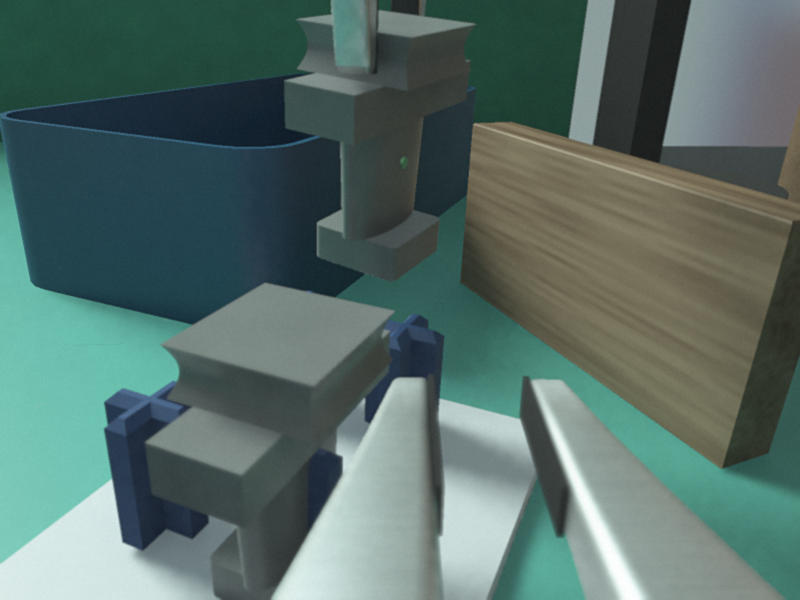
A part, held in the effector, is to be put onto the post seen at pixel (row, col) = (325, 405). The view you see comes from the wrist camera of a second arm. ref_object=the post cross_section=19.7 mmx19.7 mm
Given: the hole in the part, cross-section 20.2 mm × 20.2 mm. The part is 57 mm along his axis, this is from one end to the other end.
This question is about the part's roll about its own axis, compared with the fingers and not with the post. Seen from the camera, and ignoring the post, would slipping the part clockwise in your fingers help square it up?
No
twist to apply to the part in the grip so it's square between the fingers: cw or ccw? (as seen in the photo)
ccw
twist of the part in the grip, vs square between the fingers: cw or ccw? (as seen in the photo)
cw
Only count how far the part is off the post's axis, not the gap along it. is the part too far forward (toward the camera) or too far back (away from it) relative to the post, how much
too far back, 9.7 mm
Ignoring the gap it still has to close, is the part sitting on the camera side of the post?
No
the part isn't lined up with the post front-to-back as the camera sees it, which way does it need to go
forward, toward the camera
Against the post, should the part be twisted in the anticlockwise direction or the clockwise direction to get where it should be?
anticlockwise
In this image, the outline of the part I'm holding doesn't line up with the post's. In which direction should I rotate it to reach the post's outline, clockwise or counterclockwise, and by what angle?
Counterclockwise, 7°.
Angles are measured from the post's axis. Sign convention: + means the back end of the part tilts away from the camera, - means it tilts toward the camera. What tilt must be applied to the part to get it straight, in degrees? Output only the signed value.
+6
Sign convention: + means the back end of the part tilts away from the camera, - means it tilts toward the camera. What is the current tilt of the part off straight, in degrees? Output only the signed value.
-6
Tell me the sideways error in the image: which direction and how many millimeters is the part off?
Left, 7.9 mm
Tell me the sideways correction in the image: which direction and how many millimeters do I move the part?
Right, 7.9 mm
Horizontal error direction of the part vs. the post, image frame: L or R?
L
